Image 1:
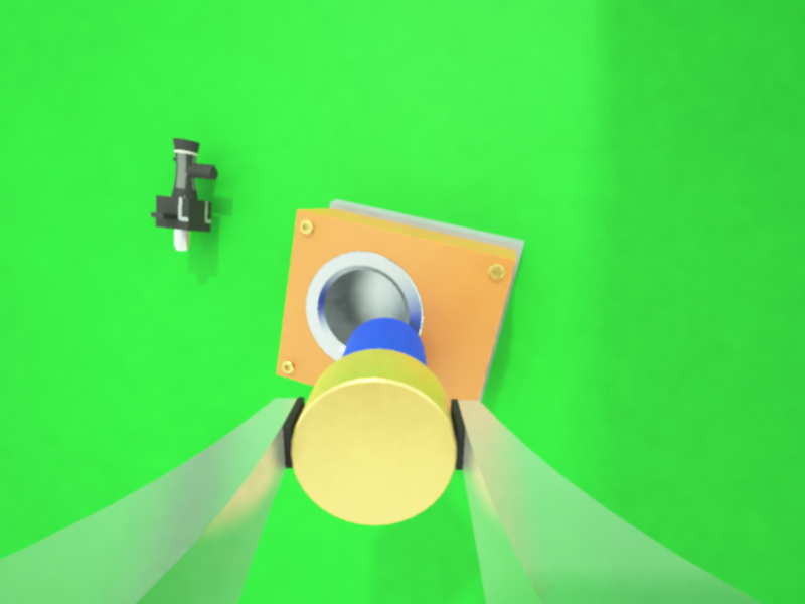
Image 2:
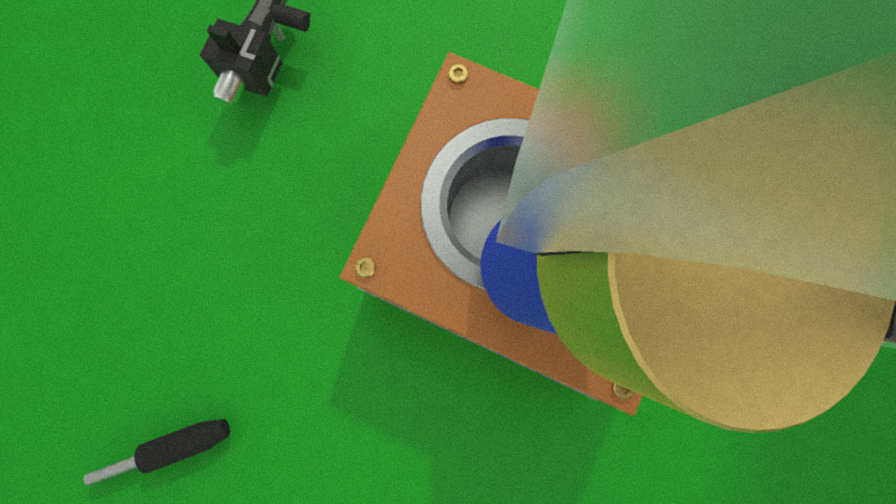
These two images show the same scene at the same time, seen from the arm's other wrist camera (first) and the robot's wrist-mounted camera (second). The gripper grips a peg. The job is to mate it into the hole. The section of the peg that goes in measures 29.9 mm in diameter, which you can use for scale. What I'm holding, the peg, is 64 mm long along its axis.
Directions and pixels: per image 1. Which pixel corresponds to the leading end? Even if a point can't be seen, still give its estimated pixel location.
[385, 355]
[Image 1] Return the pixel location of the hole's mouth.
[362, 313]
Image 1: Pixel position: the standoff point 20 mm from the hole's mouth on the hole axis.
[342, 327]
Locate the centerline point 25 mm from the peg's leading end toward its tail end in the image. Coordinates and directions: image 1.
[381, 384]
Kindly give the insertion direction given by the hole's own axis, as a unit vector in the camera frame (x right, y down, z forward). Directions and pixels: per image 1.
[0.24, -0.22, 0.95]
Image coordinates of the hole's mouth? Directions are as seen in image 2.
[509, 203]
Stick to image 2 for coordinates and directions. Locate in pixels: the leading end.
[538, 265]
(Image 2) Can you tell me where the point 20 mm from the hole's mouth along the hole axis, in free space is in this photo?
[518, 182]
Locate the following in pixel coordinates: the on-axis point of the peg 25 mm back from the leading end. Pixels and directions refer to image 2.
[588, 264]
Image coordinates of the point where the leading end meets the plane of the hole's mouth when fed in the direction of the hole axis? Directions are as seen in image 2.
[535, 267]
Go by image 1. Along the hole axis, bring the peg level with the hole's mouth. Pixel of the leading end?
[387, 352]
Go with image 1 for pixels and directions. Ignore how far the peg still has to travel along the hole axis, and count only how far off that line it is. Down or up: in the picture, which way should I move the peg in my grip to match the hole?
up
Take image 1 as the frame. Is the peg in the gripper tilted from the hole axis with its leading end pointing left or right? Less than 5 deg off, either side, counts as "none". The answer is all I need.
Left
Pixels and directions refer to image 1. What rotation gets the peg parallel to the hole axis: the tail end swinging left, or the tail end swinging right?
Left
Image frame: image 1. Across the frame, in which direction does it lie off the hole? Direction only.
right
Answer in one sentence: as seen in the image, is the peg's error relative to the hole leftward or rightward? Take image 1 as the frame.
Its error is rightward.
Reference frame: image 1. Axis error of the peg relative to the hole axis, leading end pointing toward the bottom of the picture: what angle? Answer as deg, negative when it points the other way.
-1
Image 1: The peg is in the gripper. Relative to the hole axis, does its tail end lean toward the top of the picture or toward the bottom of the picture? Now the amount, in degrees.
1 deg down
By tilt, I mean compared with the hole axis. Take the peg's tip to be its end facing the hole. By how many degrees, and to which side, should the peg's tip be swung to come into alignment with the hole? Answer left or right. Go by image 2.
14 degrees, right
